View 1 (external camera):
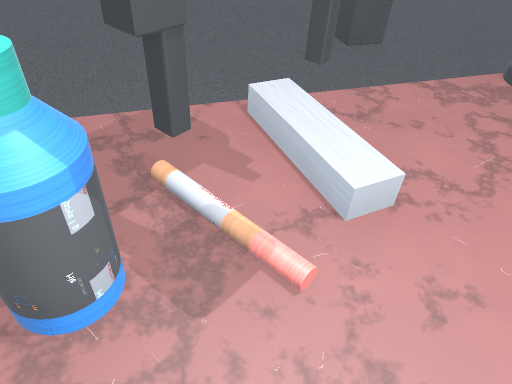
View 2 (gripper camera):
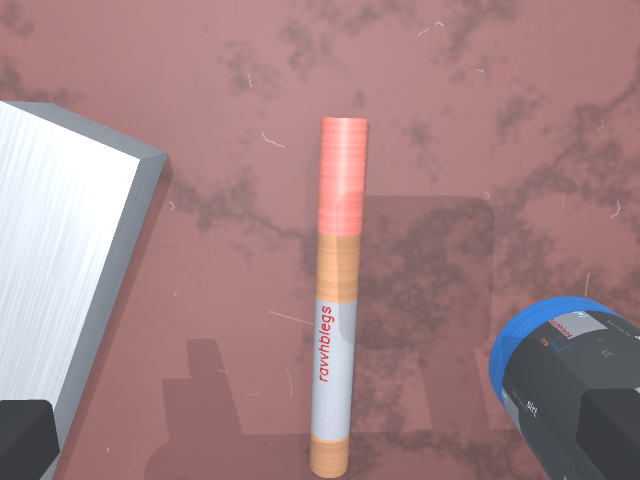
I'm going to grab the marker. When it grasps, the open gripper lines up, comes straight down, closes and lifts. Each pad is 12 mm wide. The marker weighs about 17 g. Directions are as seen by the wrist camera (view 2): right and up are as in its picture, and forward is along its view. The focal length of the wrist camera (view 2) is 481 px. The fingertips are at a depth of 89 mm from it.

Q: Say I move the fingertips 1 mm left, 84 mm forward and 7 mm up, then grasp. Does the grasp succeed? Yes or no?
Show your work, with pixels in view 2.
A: Open fingertips: [181, 317] and [449, 313]
Their height above the table: 19 mm
Way in: clear.
Between the pads: nothing. They close 3 mm short of it.
Answer: No

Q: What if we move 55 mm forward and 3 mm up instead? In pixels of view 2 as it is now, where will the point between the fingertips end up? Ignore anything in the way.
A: [319, 341]

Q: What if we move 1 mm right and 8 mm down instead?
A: [324, 467]

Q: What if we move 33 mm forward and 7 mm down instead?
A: [319, 399]

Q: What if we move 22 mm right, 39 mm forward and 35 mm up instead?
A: [401, 234]
